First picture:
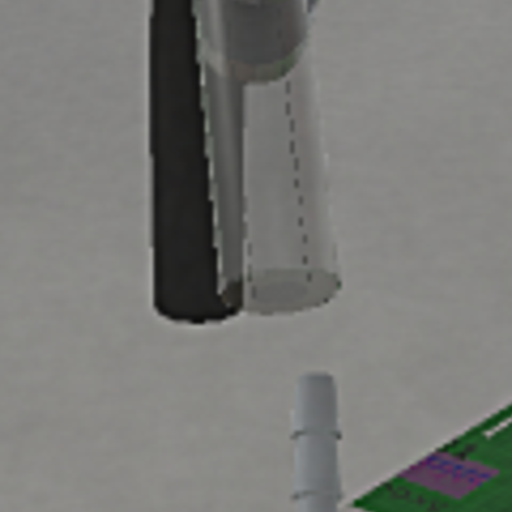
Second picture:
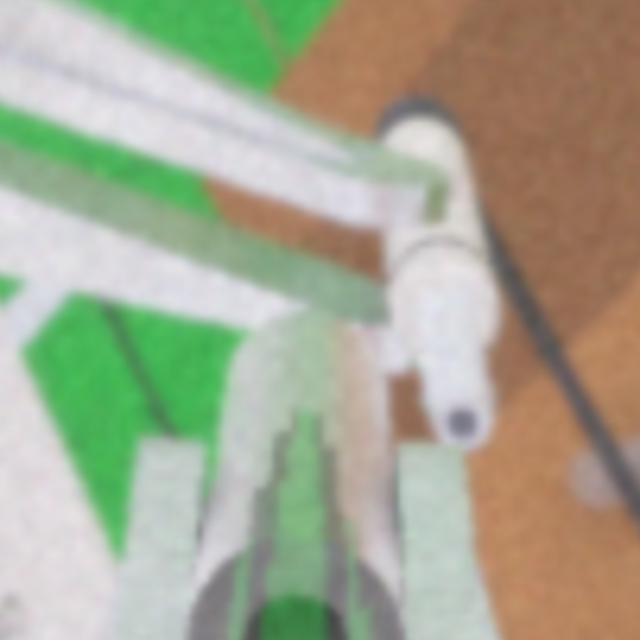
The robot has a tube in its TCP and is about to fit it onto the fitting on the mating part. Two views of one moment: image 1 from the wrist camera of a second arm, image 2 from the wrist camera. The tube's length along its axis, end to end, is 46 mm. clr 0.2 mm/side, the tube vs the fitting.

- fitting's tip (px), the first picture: [315, 379]
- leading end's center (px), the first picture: [281, 293]
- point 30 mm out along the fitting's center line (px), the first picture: [312, 76]
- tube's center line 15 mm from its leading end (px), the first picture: [264, 130]
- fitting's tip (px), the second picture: [462, 423]
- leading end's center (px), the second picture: [306, 387]
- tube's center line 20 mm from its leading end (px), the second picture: [302, 479]
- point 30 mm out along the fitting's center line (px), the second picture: [495, 629]
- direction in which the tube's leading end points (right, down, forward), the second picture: [0.03, 0.01, 1.00]
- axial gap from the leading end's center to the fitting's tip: 3.8 mm
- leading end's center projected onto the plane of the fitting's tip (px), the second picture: [306, 367]
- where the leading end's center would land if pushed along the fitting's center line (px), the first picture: [281, 337]

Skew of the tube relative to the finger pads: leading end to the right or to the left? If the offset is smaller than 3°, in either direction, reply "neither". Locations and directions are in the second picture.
neither

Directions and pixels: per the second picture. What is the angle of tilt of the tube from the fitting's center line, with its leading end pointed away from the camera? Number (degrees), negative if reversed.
5

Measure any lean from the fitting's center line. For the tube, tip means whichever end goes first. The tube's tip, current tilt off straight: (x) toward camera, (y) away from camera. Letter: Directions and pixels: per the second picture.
y

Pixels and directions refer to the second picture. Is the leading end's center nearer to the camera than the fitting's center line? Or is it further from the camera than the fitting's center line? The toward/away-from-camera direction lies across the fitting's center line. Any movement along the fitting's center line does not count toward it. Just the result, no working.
nearer
